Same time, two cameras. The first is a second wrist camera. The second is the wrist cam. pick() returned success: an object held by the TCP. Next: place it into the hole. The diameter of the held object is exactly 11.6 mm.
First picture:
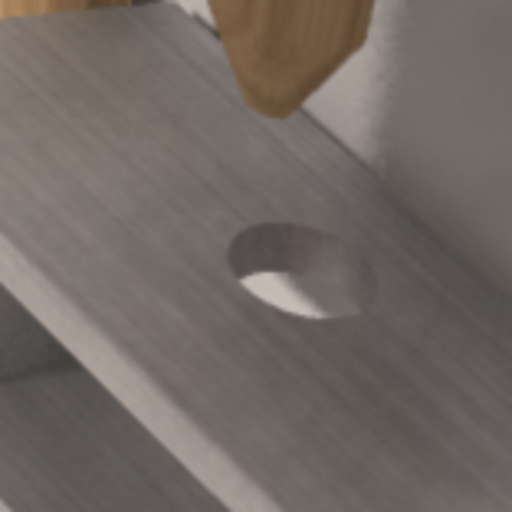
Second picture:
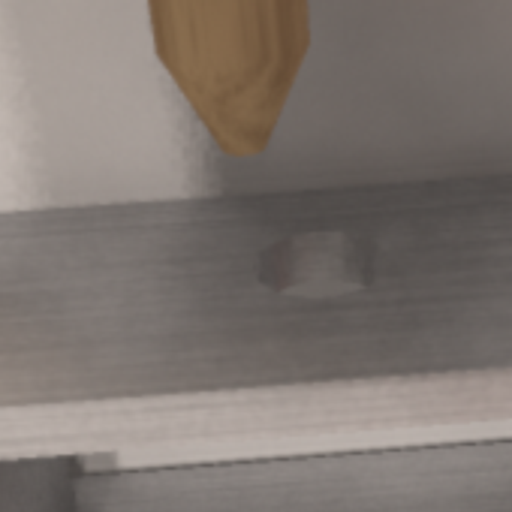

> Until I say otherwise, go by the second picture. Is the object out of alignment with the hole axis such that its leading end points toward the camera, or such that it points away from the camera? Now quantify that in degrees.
Toward, 5°
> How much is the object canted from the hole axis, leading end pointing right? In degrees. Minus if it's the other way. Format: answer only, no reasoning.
-1
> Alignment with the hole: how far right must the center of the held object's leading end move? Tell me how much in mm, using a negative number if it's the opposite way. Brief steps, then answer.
Leading end at x=243, y=149, hole at x=320, y=263
Gap along the axis ≈ 9.9 mm
Pushed straight in, it lands at x=258, y=270
Its miss has a component of 62.6 px left
Scale that way ≈ 11.35 px/mm
Offset = 62.6 / 11.35 = 5.5 mm
So: 5.5
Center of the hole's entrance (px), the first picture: x=304, y=269
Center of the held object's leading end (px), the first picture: x=266, y=105
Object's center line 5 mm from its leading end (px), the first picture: x=279, y=33
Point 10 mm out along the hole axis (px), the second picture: x=312, y=140
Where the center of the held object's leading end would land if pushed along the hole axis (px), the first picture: x=255, y=229
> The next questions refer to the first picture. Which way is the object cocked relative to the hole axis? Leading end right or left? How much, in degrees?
Left, 4°
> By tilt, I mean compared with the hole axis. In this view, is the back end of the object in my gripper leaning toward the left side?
No
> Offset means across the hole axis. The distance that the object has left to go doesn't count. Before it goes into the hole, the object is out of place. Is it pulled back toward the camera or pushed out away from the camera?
Pushed out
